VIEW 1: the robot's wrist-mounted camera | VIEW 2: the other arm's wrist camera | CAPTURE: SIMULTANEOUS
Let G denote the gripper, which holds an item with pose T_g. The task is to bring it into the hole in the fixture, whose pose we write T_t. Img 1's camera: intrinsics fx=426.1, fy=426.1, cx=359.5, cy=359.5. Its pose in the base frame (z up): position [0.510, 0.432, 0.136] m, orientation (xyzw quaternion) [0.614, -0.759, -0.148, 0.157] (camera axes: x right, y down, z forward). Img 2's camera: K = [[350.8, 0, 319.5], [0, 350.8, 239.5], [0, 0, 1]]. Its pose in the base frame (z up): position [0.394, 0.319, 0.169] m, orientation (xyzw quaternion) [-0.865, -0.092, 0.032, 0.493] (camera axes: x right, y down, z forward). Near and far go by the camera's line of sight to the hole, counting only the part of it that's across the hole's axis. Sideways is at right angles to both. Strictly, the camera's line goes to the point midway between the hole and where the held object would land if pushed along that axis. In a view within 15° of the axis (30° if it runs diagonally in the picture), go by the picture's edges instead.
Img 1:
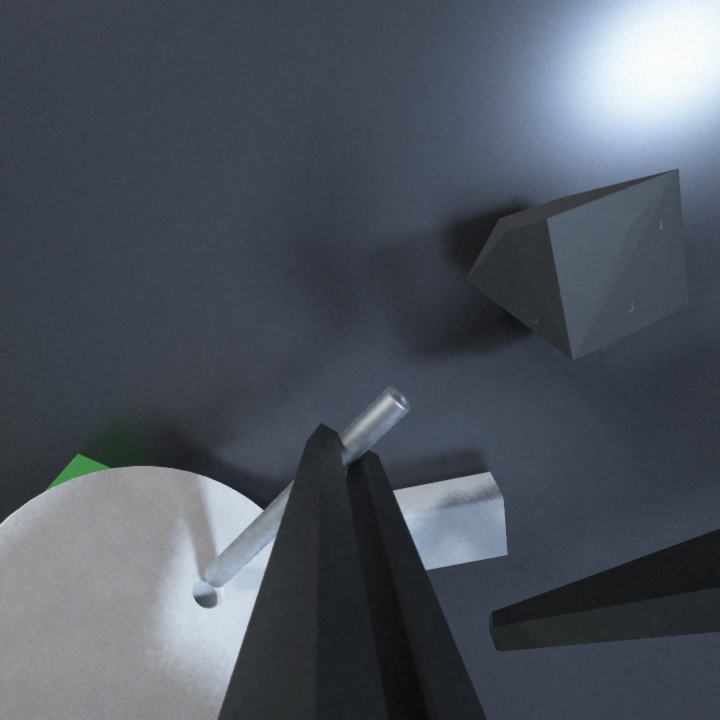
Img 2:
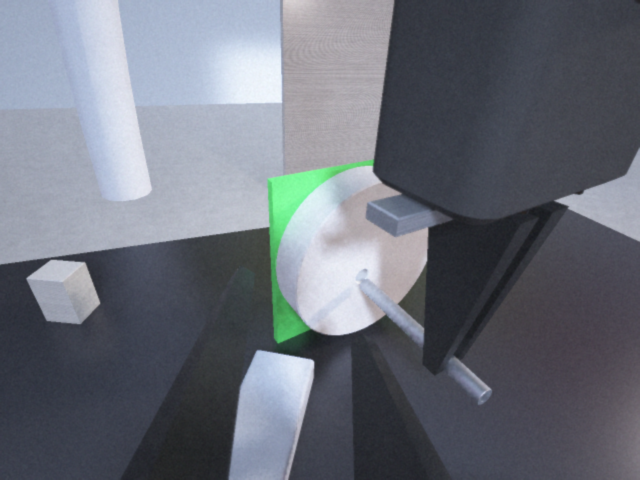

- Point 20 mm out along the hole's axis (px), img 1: [237, 555]
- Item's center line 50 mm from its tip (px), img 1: [305, 489]
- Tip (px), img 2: [365, 284]
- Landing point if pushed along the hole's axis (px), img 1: [211, 581]
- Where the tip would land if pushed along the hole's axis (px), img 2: [361, 281]
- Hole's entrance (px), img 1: [208, 591]
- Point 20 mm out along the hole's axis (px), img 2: [383, 293]
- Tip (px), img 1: [216, 575]
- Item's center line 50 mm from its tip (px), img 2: [418, 334]

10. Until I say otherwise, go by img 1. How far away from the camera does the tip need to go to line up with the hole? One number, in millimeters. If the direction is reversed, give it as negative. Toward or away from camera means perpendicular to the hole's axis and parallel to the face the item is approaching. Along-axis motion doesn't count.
-4

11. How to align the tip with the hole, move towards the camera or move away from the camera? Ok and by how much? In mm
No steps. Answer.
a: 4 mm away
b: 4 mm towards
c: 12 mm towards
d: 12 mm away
b
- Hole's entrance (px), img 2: [362, 276]
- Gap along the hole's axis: 4 mm

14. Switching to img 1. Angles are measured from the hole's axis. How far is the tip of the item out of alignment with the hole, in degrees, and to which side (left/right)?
5.8 degrees, left

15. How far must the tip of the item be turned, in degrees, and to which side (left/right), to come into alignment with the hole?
5.8 degrees, right

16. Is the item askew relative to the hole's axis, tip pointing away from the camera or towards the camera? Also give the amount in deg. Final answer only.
Away, 0.6 degrees

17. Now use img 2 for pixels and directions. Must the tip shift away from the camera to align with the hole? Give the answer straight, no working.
No

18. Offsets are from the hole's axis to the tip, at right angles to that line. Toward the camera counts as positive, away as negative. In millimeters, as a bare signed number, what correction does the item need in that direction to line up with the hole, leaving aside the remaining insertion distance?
3
